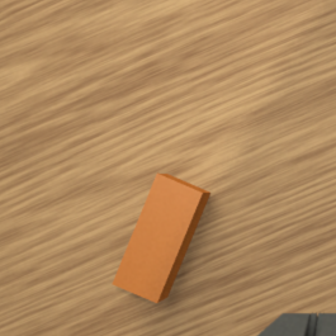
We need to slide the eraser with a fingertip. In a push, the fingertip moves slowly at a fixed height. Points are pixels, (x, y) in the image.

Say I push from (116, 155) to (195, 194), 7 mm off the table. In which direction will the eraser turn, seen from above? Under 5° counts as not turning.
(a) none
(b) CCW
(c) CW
c
